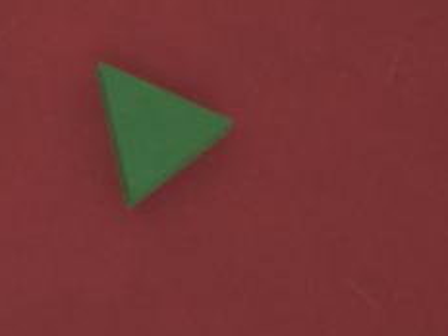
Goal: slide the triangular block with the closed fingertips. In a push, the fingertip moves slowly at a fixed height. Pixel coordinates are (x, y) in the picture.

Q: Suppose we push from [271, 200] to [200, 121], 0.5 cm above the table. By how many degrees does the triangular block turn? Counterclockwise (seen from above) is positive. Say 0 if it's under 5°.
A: 24
